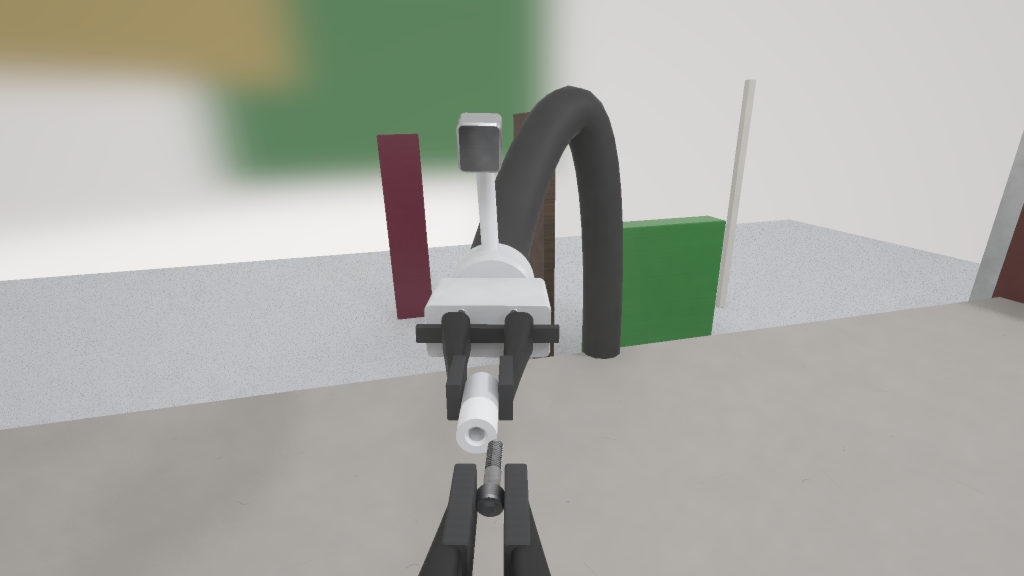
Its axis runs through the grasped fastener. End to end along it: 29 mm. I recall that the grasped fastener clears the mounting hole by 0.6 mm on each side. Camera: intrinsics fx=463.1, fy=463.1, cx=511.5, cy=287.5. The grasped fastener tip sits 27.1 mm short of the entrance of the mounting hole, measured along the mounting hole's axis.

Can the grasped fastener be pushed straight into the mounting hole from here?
Not yet. Move the grasped fastener 8.0 mm left and 16.4 mm farther from the camera. Then slide it straight in.
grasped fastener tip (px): (495, 445)
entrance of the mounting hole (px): (476, 436)
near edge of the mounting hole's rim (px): (476, 429)
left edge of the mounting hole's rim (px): (468, 435)
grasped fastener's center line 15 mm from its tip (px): (492, 474)
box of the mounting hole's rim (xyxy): [468, 429, 484, 443]
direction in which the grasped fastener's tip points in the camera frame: [0.03, -0.34, 0.94]
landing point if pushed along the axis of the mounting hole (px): (497, 405)
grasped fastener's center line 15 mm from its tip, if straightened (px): (494, 473)
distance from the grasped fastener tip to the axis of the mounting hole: 18.2 mm
